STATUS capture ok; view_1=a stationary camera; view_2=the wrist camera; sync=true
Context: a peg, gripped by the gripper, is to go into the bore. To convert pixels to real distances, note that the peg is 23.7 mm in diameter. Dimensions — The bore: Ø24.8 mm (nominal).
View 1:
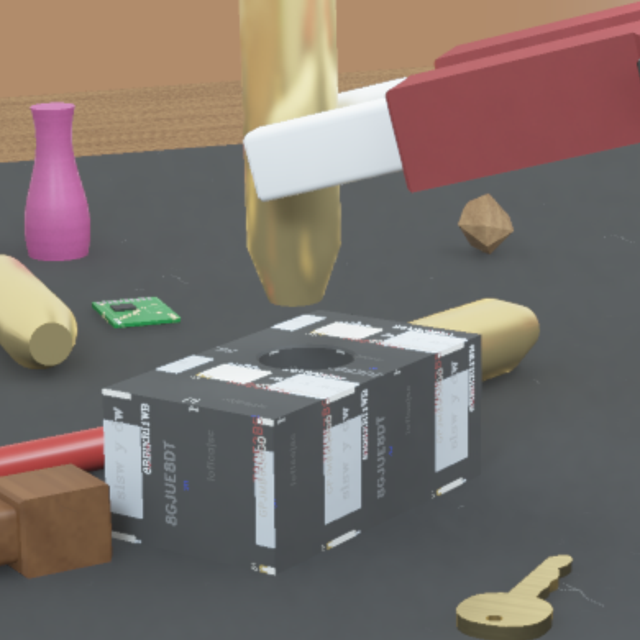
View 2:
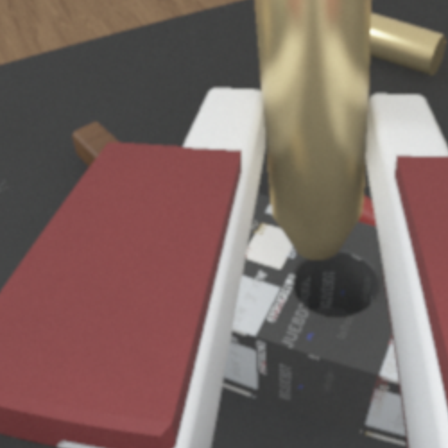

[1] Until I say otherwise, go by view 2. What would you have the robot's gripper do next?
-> Swing the peg's top 3° to the right, pivoting on its leading end. Shift the peg 6.3 mm to the right. Then push it straight in.
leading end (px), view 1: [295, 298]
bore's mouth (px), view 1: [306, 357]
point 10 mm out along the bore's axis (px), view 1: [305, 319]
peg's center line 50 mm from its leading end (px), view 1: [290, 104]
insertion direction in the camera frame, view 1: [0.03, 0.96, 0.29]
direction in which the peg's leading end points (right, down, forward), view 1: [0.05, 0.94, 0.34]
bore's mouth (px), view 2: [336, 281]
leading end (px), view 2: [317, 241]
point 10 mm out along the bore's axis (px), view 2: [338, 260]
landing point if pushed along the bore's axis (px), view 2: [314, 278]
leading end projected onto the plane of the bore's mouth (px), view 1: [296, 362]
